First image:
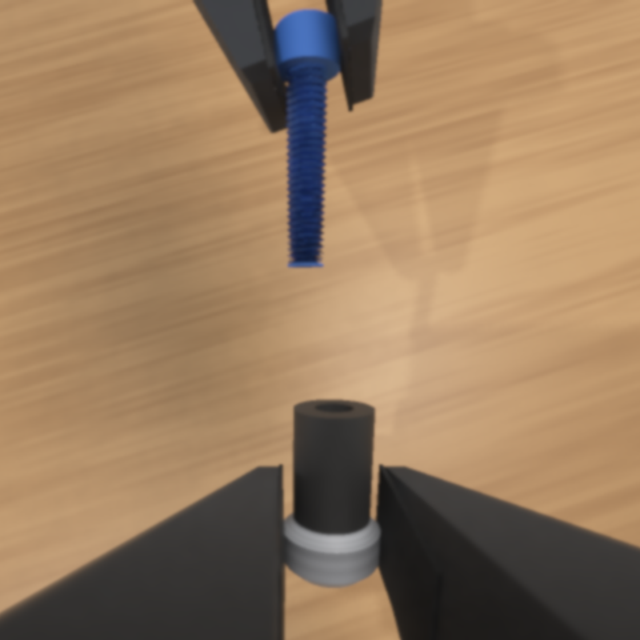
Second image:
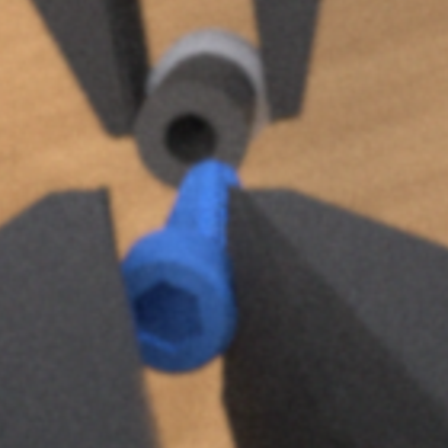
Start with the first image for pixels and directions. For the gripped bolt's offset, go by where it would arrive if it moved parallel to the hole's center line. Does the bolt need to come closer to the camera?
No.

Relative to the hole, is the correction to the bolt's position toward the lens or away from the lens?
Away from the lens

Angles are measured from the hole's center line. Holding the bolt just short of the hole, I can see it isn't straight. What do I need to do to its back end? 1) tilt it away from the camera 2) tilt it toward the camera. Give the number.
1

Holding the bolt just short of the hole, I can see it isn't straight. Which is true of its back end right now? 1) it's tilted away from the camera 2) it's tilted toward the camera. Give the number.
2

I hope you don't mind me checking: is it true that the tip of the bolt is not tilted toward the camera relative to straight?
Yes

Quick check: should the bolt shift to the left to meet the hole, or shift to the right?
It should shift to the right.

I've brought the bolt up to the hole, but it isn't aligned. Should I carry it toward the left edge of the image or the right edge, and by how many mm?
The right edge, 4 mm
